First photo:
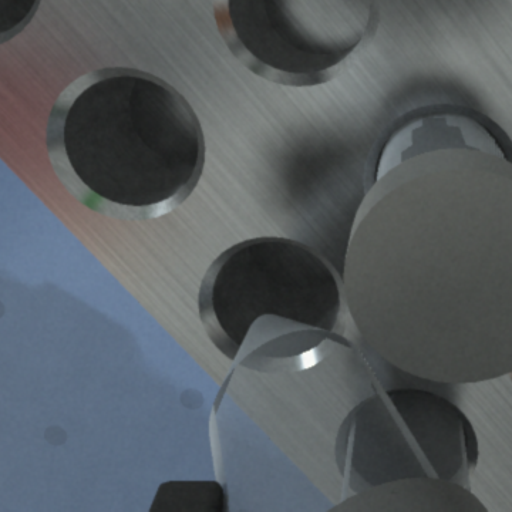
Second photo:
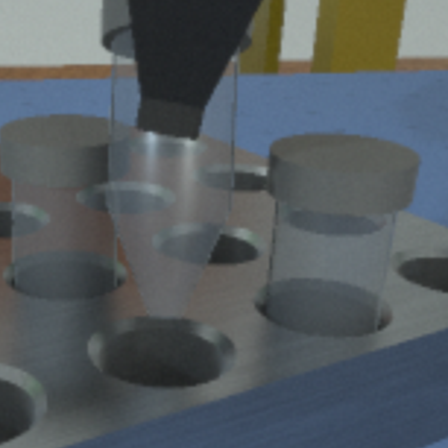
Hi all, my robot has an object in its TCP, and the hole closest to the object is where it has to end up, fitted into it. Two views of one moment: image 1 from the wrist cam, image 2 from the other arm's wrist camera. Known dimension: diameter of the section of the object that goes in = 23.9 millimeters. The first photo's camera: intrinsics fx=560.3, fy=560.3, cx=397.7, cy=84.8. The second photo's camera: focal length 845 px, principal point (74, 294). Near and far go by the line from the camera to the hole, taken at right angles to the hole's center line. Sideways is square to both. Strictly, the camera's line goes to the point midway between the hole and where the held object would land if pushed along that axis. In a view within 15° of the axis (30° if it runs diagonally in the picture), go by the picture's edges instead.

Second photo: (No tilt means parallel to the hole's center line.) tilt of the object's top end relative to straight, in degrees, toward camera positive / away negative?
-25°
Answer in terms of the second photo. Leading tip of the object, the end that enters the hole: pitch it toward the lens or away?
Away
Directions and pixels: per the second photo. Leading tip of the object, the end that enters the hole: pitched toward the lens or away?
Toward the lens
